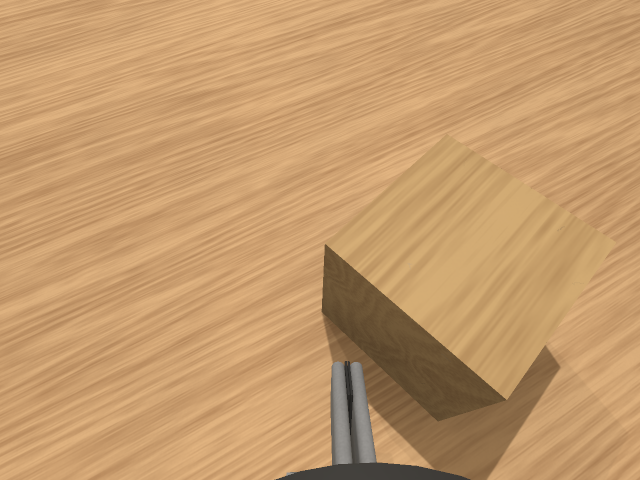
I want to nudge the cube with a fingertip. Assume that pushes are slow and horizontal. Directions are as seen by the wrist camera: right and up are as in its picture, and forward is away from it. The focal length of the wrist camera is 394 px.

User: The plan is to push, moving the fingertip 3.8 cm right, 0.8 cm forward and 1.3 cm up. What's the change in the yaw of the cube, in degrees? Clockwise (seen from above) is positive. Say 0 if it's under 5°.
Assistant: -24
